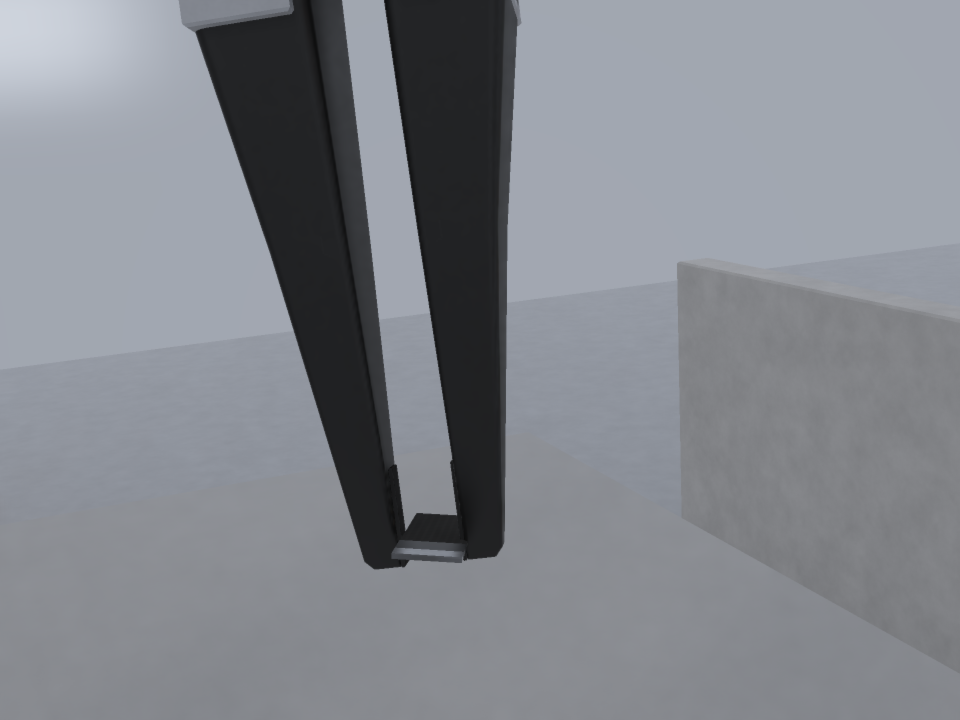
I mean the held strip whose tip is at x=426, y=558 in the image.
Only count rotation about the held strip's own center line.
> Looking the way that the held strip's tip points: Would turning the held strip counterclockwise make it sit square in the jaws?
no

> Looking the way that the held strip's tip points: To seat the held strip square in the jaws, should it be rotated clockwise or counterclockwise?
clockwise

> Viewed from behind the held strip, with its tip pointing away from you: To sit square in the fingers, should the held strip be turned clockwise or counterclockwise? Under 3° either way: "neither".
clockwise

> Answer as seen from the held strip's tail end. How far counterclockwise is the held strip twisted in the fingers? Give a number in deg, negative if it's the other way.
10
